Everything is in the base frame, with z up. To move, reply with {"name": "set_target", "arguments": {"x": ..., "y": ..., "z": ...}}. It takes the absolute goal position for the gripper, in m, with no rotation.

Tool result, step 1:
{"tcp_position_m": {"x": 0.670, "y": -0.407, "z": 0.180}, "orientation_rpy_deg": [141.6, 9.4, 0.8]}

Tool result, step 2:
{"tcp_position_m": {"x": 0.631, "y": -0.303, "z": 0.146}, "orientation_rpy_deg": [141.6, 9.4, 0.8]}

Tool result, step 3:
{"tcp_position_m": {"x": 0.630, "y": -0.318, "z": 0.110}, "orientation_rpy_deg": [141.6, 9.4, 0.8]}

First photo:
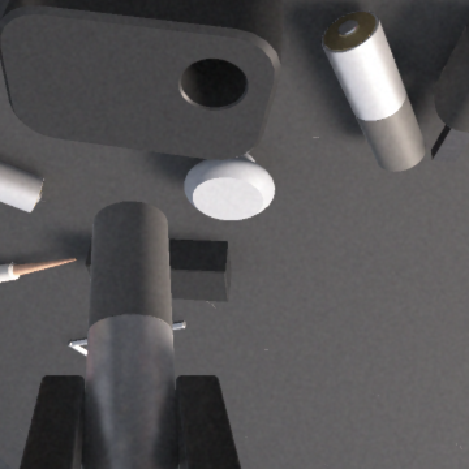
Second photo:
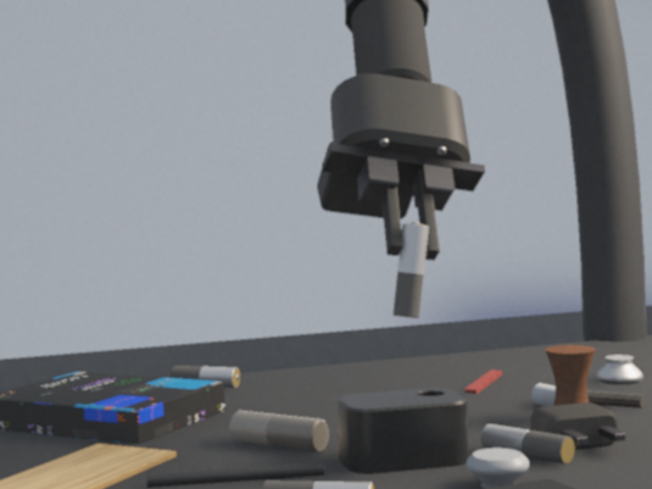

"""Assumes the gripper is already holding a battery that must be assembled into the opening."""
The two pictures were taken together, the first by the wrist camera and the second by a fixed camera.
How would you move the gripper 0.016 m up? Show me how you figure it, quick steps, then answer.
Now at {"x": 0.630, "y": -0.318, "z": 0.110}
Move by {"x": 0.000, "y": 0.000, "z": 0.016}
x: 0.630 + 0.000 = 0.630
y: -0.318 + 0.000 = -0.318
z: 0.110 + 0.016 = 0.126
=> {"name": "set_target", "arguments": {"x": 0.630, "y": -0.318, "z": 0.126}}

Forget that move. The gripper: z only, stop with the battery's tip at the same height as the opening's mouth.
{"name": "set_target", "arguments": {"x": 0.630, "y": -0.318, "z": 0.068}}
